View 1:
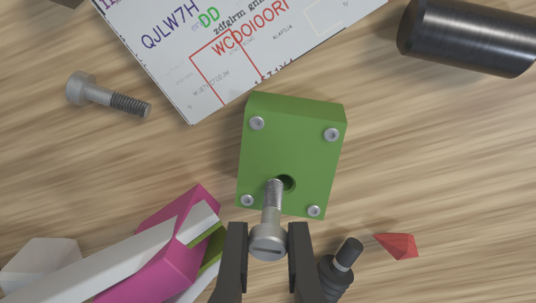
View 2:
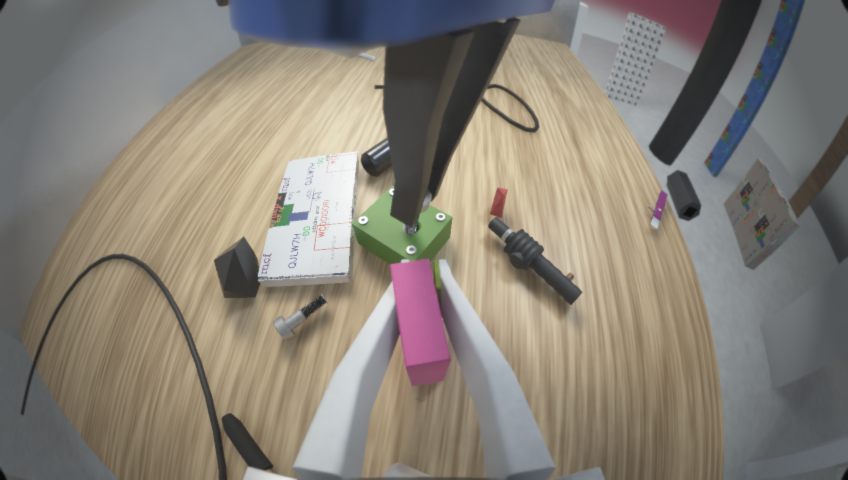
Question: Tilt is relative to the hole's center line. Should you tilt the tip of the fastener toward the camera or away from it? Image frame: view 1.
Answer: away
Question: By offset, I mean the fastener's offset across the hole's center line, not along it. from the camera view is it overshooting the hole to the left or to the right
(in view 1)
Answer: to the left
